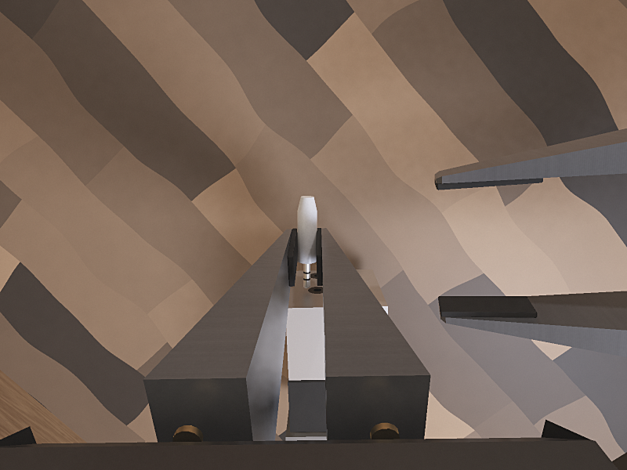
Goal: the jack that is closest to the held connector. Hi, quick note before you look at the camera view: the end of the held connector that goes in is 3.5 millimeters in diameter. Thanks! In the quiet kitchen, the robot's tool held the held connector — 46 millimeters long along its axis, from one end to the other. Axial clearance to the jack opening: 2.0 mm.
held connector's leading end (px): (306, 287)
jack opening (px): (317, 290)
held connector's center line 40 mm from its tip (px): (307, 208)
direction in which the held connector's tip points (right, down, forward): [-0.01, 0.97, 0.25]
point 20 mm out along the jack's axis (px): (316, 251)
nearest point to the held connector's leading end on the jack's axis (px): (317, 286)
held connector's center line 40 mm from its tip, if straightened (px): (304, 208)
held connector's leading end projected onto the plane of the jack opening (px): (306, 291)
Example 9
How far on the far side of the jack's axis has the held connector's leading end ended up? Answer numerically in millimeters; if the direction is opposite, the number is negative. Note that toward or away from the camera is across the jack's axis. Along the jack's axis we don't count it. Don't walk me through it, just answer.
-0.8
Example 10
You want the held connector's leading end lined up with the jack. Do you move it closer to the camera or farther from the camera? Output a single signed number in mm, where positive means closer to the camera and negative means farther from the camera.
-0.8
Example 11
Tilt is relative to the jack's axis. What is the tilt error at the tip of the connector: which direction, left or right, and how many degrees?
Left, 2°
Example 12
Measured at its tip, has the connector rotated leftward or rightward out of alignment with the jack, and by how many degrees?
Leftward, 2°
